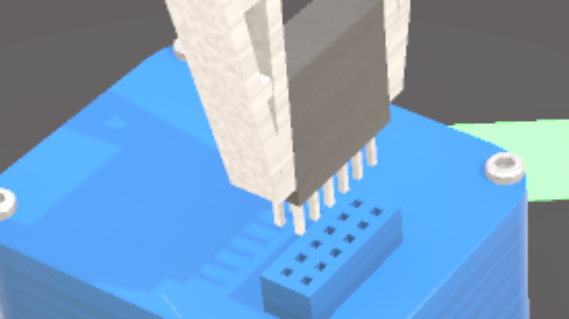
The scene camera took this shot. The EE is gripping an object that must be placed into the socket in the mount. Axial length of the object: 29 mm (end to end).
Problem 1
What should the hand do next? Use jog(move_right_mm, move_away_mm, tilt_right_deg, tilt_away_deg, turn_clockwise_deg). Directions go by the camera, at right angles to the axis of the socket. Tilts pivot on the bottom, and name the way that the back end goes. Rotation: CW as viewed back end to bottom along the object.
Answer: jog(0.1, -0.1, 0, 0, 0)
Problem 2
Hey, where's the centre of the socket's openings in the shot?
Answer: [331, 240]
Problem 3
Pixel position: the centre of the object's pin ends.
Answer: [326, 193]
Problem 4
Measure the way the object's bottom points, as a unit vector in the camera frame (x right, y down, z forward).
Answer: [-0.01, 0.77, 0.64]
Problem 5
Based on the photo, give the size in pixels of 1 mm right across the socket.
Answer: 6.9
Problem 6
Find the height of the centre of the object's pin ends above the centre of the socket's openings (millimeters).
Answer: 9.1 mm
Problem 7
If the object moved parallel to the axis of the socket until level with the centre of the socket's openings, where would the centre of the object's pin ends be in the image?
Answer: [331, 240]
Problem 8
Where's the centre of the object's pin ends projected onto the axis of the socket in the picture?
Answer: [327, 193]
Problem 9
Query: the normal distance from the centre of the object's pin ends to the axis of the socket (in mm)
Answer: 0.1 mm
